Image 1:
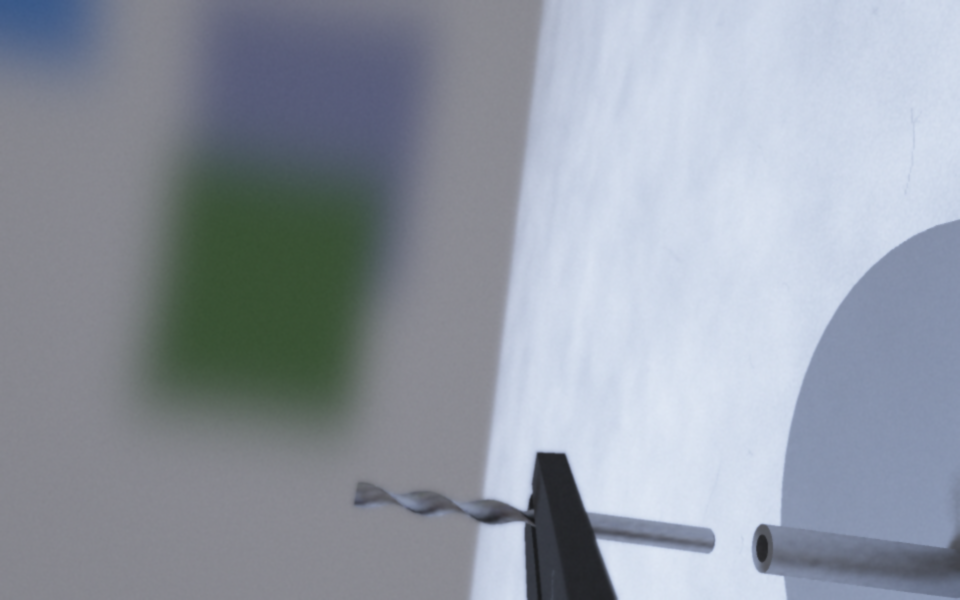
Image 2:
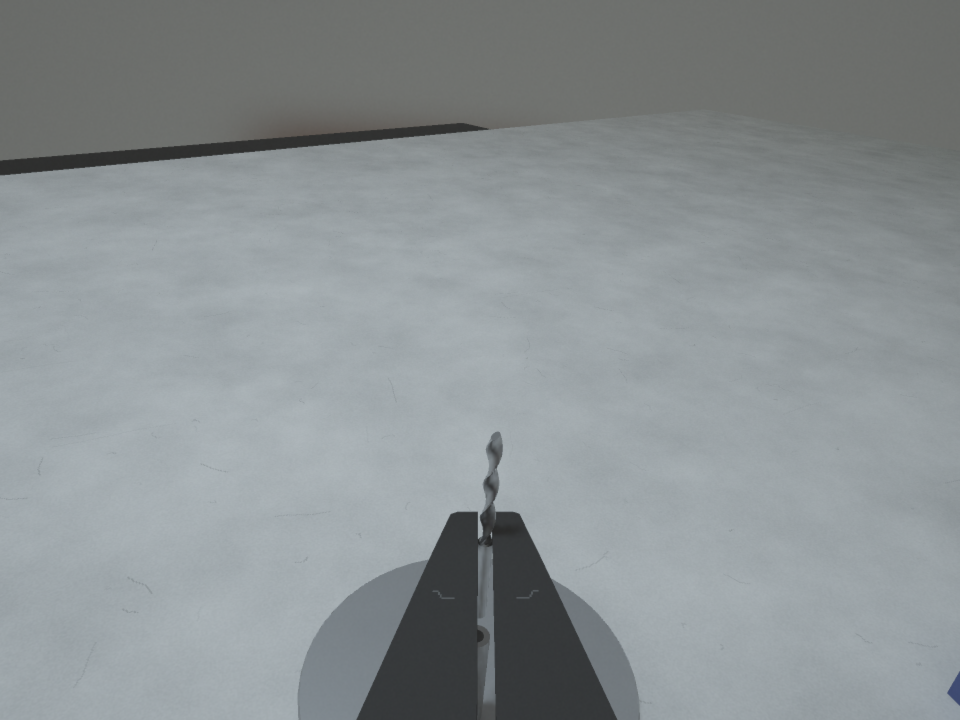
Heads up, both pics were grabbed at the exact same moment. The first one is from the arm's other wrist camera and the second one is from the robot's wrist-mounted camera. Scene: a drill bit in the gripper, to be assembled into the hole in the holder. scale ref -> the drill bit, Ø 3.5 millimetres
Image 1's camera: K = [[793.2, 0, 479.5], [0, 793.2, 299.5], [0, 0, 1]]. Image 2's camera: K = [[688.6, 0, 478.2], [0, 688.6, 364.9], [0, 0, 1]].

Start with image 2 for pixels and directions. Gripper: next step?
It's lined up and straight, so push it straight in.
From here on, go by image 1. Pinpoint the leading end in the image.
[711, 541]
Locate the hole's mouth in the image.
[762, 548]
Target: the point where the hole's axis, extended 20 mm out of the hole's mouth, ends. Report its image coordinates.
[622, 530]
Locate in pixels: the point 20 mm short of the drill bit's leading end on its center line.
[570, 522]
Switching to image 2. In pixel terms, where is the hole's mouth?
[476, 635]
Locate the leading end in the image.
[478, 613]
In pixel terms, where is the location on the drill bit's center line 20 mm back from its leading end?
[484, 548]
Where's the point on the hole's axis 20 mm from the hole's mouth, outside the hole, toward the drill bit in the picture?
[482, 573]
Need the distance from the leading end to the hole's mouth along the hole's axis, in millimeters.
7.4
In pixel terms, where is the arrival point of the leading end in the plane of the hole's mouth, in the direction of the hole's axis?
[476, 635]
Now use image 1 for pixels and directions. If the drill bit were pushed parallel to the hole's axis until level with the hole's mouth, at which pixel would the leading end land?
[762, 547]
